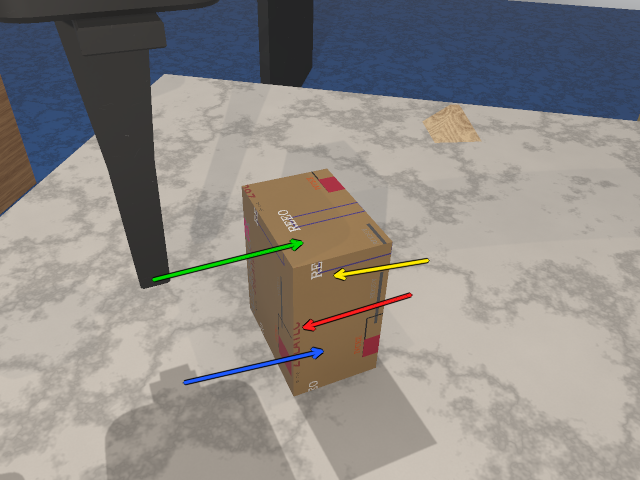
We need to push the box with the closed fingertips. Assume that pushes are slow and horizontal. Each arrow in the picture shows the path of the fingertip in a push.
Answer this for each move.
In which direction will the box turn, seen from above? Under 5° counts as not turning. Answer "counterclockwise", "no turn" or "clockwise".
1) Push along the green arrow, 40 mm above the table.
clockwise
